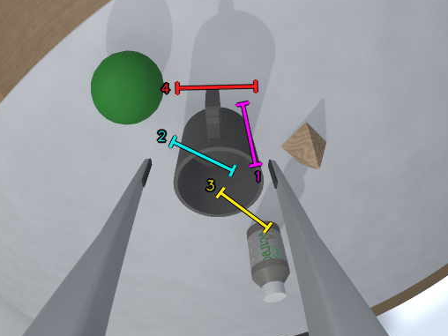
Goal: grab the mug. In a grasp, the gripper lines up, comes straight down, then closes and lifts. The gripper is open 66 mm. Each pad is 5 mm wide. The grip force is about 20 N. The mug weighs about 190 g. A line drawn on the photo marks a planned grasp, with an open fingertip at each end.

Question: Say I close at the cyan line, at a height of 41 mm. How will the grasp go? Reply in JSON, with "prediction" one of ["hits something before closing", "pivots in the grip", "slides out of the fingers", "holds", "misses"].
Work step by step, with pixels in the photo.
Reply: Open fingertips: [172, 141] and [232, 170]
Way in: clear.
The fingers overlap it by 40 mm from their tips.
Width at the pads: 3 mm
Once gripped, the pads press on it about 10° from head-on.
Weight: about 190 g
Center of mass: [217, 150], 34 mm horizontally from the middle of where it's gripped
The pads can hold that.
Answer: {"prediction": "holds"}
